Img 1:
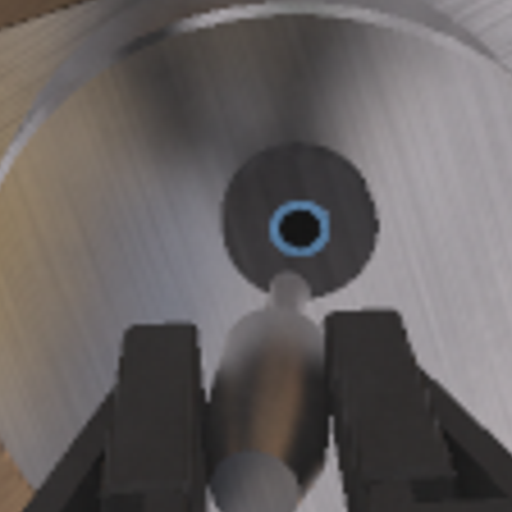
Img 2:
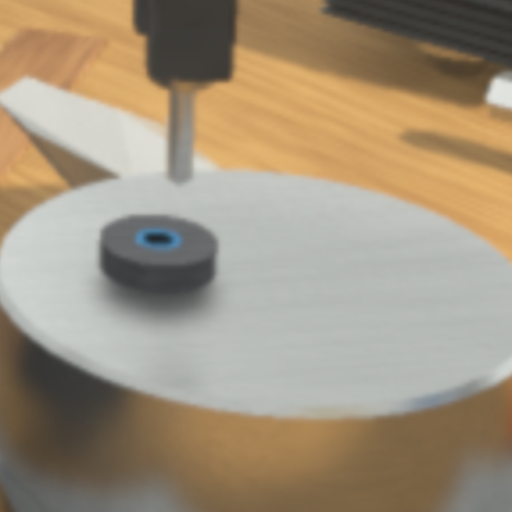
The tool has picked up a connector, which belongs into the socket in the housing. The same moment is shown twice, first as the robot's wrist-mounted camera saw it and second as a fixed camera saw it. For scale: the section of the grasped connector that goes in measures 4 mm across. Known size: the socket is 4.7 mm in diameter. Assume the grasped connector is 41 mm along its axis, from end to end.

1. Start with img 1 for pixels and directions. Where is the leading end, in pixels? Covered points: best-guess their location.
(289, 287)
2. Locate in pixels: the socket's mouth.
(299, 228)
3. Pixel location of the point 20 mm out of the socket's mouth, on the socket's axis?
(314, 299)
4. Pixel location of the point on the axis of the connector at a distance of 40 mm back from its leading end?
(256, 481)
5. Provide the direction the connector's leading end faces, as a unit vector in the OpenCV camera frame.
[0.22, -0.24, 0.94]
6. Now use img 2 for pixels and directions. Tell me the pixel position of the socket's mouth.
(158, 239)
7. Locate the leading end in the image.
(179, 179)
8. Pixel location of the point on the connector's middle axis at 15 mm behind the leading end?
(182, 92)
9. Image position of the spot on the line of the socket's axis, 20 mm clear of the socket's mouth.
(164, 119)
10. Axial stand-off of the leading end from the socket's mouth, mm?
11.1 mm
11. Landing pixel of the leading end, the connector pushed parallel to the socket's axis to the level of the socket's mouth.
(175, 245)
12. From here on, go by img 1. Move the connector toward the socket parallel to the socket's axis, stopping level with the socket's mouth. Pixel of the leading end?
(283, 248)
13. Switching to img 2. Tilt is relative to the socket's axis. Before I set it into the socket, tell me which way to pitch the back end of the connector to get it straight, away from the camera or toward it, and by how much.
Away from the camera by 7°
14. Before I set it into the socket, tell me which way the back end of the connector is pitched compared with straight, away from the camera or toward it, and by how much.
Toward the camera by 7°
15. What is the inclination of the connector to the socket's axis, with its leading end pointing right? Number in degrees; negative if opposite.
1
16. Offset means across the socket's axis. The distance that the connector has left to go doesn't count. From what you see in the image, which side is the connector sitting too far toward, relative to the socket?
The right
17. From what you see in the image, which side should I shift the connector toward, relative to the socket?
The left
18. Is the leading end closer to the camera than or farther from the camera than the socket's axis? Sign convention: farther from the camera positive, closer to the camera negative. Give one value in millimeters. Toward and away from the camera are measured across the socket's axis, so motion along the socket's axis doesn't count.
-1.7
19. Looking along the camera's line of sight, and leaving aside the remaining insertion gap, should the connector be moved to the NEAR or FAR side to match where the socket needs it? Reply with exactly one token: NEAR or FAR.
FAR
